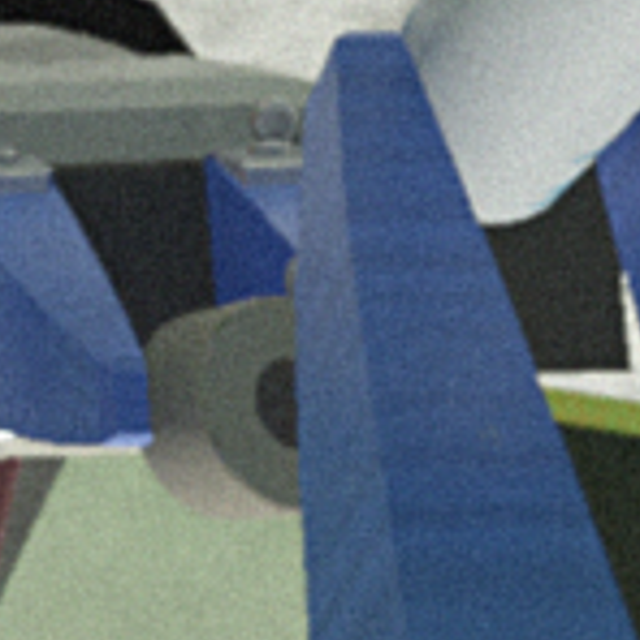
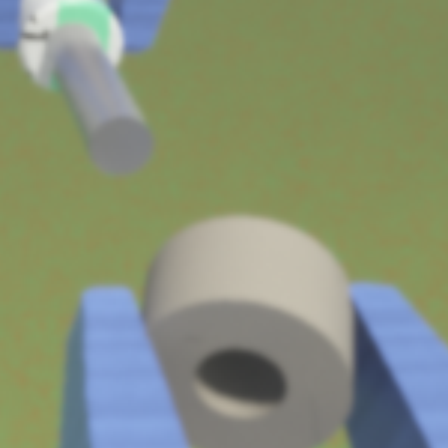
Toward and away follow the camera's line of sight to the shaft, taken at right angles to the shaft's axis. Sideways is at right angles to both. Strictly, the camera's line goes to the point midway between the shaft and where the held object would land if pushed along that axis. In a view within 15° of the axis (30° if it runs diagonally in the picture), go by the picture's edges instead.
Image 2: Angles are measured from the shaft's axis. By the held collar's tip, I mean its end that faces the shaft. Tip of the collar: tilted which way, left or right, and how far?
20° to the right
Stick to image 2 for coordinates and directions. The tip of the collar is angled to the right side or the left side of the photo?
It is angled to the right side.
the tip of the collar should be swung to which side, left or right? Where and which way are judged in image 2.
left
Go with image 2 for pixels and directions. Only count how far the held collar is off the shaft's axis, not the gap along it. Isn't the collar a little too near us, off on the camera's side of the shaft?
No
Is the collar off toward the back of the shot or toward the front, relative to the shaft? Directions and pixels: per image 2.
Toward the back
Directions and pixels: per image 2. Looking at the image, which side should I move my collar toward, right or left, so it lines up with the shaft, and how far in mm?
Left, 3.5 mm
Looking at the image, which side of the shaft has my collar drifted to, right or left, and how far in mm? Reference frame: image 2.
Right, 3.5 mm
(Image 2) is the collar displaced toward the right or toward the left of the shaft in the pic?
toward the right
